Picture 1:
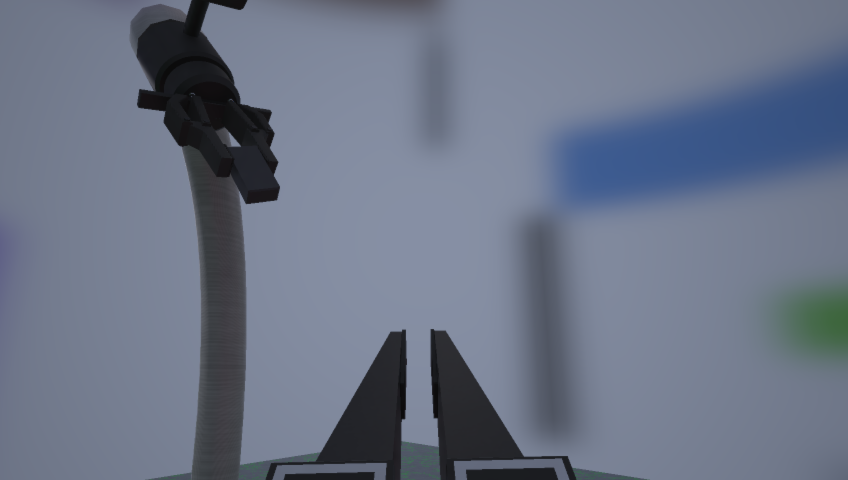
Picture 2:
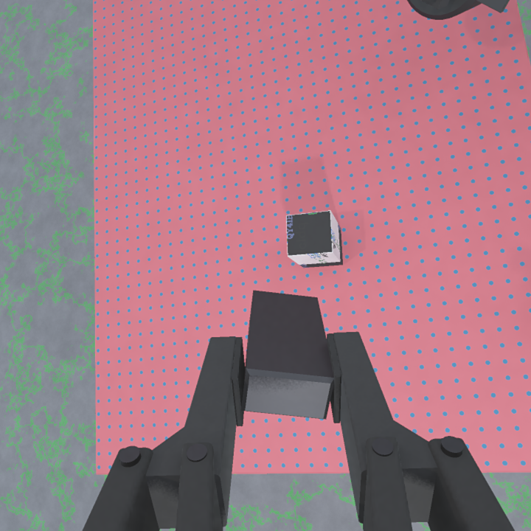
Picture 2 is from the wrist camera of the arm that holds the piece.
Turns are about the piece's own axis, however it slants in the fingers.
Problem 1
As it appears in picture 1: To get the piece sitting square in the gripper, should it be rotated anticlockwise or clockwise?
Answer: clockwise
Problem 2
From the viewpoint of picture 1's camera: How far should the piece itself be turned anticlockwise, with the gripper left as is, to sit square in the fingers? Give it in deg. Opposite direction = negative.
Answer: -9.8
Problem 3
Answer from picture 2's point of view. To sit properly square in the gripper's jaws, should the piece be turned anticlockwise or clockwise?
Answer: anticlockwise
